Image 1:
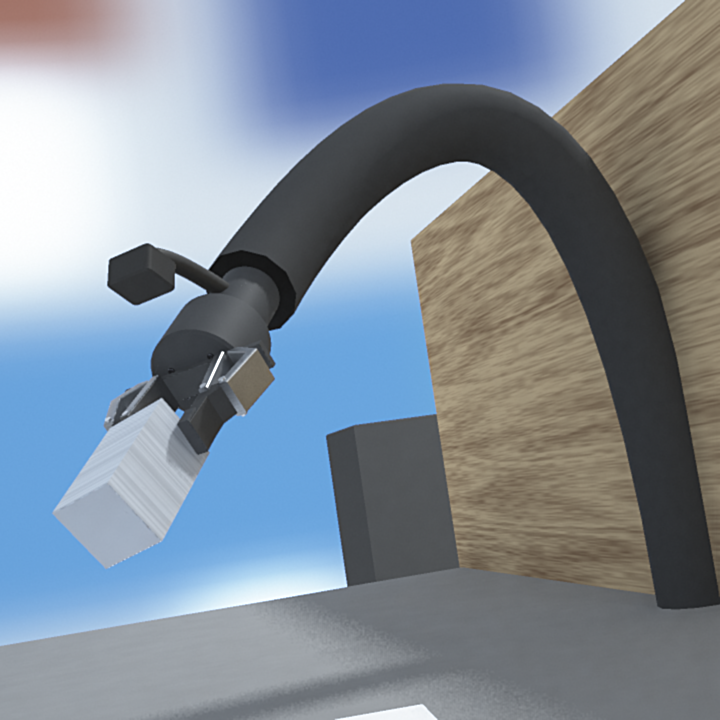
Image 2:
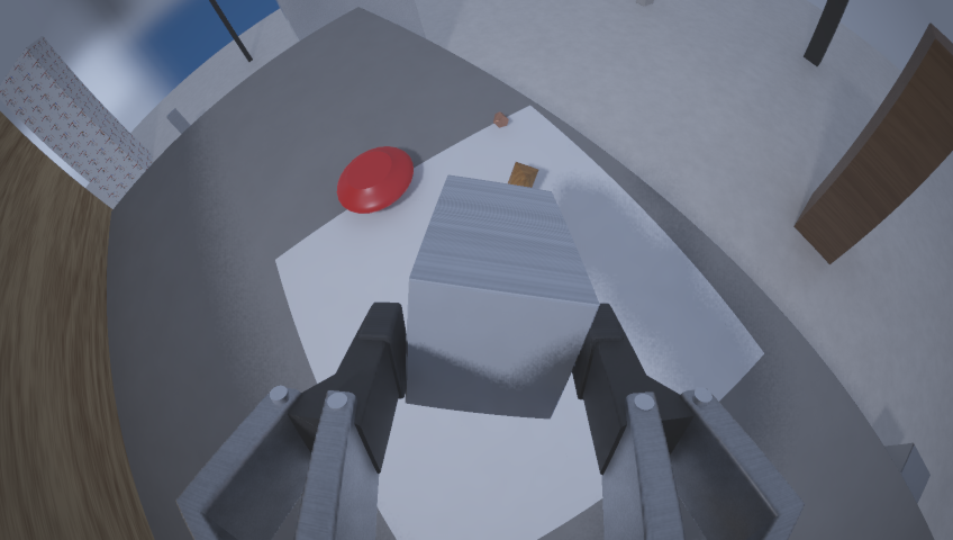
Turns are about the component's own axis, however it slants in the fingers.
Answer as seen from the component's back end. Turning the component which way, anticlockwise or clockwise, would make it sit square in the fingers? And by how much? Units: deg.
anticlockwise, 9°
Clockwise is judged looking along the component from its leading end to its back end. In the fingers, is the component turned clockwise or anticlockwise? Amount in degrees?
anticlockwise, 9°
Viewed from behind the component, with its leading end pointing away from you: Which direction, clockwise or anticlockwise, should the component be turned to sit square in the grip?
anticlockwise
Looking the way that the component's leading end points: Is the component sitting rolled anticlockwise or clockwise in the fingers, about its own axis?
clockwise
